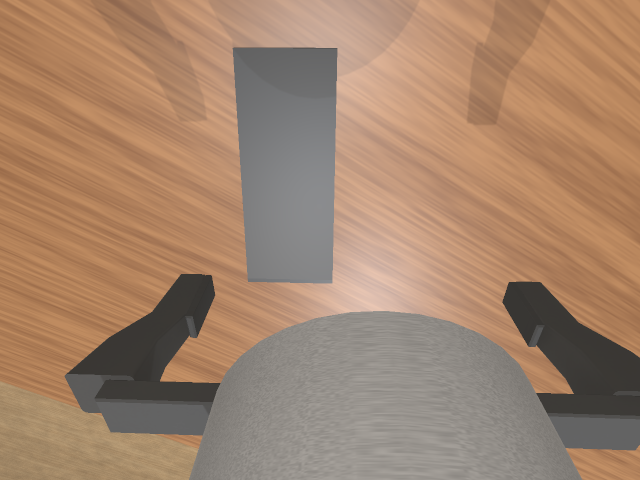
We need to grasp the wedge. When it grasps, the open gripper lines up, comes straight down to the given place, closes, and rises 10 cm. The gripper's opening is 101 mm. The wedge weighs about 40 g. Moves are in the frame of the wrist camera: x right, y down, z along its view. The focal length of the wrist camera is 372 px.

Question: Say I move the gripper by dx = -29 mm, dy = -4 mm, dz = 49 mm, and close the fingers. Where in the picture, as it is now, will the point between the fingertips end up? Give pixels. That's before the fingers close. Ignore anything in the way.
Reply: [287, 266]

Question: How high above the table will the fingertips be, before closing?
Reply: 11 mm

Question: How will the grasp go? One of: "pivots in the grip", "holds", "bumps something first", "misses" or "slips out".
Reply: holds
